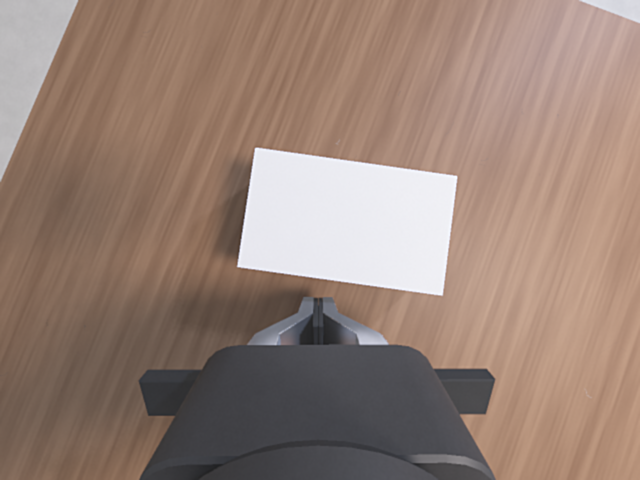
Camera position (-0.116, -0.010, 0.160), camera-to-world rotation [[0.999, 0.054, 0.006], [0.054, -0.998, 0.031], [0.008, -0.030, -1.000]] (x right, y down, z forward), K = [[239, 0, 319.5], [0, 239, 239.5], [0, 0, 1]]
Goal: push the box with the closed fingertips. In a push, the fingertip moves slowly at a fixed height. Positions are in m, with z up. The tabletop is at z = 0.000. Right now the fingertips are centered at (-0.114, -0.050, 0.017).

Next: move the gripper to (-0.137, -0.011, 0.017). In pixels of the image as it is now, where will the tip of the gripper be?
(283, 247)

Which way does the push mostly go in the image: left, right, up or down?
up

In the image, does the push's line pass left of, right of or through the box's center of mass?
Left of it

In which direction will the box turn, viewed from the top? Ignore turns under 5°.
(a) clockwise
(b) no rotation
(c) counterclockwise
a

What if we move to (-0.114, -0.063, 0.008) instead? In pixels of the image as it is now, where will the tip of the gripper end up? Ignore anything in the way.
(316, 331)

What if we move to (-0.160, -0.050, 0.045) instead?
(222, 327)

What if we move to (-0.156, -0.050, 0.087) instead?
(180, 373)

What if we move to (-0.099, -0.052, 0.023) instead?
(344, 322)
